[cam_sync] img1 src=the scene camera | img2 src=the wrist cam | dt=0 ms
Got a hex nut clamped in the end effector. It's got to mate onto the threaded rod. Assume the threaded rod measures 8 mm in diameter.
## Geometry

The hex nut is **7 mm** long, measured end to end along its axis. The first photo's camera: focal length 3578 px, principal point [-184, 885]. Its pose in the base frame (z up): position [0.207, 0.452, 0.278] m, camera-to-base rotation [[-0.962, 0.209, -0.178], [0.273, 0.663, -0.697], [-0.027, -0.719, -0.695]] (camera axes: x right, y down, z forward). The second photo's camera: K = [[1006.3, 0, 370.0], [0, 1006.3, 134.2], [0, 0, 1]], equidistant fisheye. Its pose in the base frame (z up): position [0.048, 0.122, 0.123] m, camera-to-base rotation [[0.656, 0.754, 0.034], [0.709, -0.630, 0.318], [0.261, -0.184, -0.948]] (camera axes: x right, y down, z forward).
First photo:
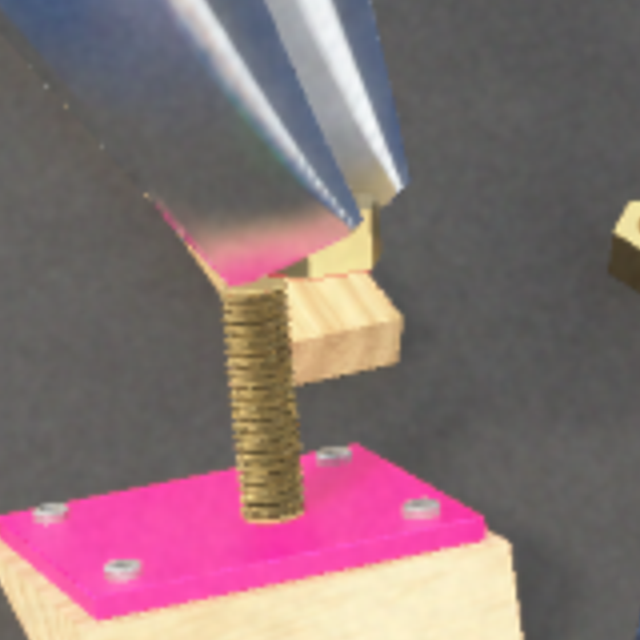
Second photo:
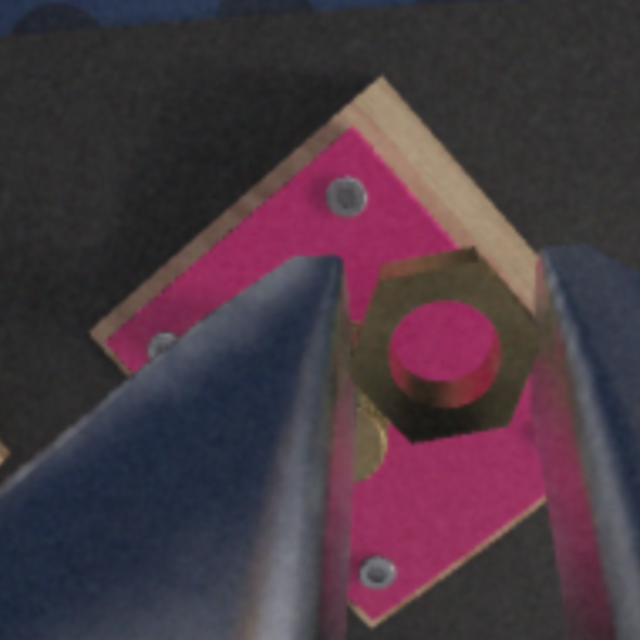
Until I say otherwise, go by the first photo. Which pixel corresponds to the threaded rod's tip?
[253, 282]
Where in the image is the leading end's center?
[320, 265]
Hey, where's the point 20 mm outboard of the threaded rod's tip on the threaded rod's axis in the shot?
[238, 109]
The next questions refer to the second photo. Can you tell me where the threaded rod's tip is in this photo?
[341, 445]
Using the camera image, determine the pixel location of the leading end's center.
[441, 332]
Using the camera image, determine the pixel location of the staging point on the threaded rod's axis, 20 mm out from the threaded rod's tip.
[322, 554]
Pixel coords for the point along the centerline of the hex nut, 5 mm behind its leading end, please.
[444, 348]
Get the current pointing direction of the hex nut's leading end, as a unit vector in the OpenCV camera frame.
[0.04, -0.06, 1.00]
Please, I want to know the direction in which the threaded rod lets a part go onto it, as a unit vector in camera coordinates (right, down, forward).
[0.04, -0.08, 1.00]
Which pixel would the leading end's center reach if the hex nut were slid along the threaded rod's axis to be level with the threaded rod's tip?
[440, 319]
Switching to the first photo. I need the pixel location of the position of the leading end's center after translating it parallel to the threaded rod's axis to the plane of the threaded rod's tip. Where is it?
[323, 299]
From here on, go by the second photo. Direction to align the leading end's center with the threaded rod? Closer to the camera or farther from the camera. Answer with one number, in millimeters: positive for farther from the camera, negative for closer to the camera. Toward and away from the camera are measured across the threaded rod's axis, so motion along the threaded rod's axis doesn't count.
+12
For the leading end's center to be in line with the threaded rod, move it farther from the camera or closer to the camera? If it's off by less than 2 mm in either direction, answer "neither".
farther
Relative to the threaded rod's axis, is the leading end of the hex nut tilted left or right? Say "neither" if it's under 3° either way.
neither
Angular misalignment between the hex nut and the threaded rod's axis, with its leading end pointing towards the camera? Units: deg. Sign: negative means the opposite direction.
-1
